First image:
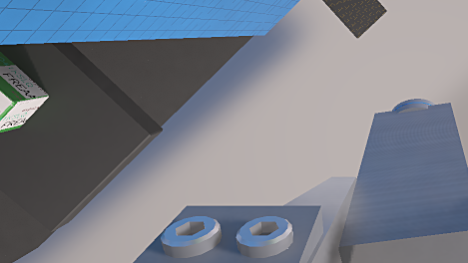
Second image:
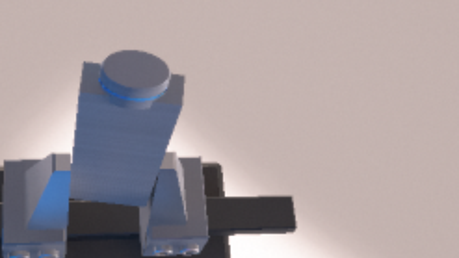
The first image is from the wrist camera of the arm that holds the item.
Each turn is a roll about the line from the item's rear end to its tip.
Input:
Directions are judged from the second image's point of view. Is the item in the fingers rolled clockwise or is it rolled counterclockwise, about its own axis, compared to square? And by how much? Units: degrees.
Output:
8° clockwise
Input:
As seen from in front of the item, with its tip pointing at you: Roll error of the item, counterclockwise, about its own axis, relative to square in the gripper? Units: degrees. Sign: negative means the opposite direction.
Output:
-8
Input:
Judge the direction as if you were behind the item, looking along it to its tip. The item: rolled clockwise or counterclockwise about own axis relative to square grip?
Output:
Counterclockwise
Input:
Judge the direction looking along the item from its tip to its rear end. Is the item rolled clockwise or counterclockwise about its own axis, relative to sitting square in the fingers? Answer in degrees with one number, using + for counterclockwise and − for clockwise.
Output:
-8
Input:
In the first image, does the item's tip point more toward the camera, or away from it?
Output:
Away
